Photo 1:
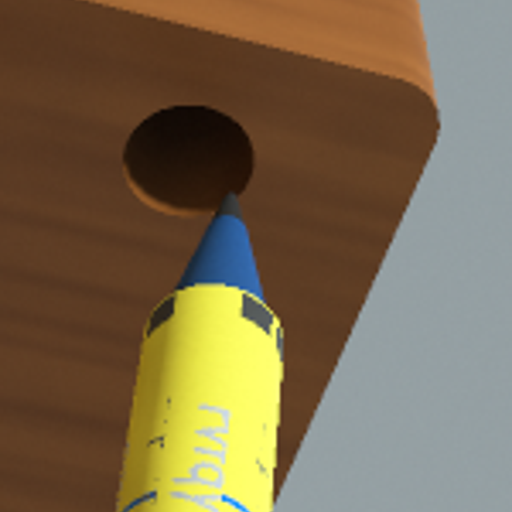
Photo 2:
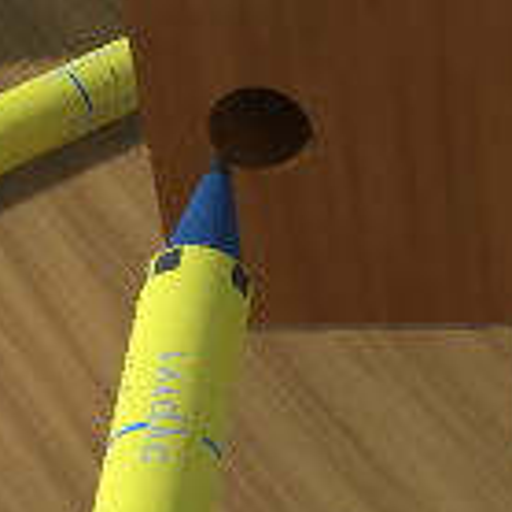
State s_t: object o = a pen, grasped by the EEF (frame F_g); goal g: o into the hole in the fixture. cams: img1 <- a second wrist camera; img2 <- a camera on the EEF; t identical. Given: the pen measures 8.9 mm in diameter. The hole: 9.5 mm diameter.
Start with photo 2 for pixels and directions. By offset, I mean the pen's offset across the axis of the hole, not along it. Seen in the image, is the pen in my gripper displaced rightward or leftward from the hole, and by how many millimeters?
Leftward, 3 mm
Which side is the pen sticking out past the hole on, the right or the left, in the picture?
left
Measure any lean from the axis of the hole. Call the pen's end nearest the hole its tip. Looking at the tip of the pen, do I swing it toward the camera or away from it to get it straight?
Away
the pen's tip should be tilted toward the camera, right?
no
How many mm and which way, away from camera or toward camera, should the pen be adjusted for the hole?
2 mm away from the camera.
